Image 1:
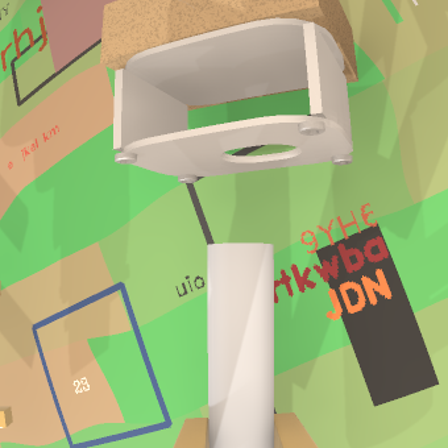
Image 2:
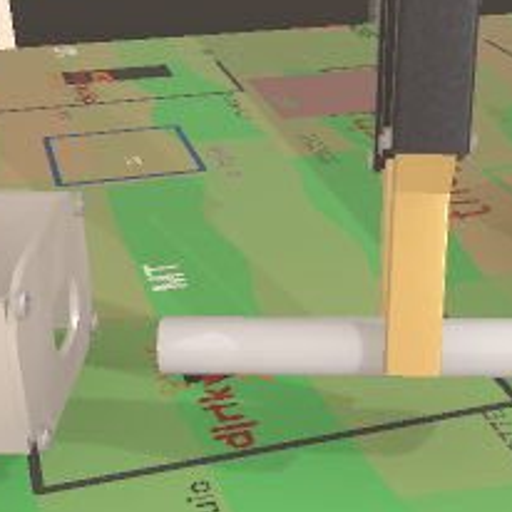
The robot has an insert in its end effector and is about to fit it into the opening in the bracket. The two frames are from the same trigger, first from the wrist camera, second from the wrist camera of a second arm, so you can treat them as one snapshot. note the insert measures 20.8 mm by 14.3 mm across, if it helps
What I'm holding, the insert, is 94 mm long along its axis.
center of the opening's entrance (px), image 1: (260, 154)
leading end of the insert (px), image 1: (240, 245)
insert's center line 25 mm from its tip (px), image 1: (240, 325)
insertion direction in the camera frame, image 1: [-0.03, -1.00, 0.06]
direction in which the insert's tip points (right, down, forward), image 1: [-0.01, -1.00, 0.08]
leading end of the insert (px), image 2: (165, 344)
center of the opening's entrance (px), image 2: (66, 314)
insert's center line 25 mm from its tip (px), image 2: (262, 345)
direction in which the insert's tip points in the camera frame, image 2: [-1.00, -0.01, 0.05]
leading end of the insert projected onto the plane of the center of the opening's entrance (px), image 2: (59, 341)
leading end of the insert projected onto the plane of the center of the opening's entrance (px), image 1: (237, 159)
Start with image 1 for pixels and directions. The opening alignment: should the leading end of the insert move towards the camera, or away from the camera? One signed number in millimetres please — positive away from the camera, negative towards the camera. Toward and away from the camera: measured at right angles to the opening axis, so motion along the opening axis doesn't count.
-6.1
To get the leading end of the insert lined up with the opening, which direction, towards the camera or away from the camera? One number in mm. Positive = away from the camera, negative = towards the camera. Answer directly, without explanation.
-6.1
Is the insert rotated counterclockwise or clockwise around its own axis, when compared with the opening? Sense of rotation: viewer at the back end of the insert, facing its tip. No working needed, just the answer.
clockwise
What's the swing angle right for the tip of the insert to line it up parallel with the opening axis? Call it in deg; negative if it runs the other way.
-2
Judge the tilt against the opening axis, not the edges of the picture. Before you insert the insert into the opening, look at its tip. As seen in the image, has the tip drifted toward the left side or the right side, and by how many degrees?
The right side, 2 degrees
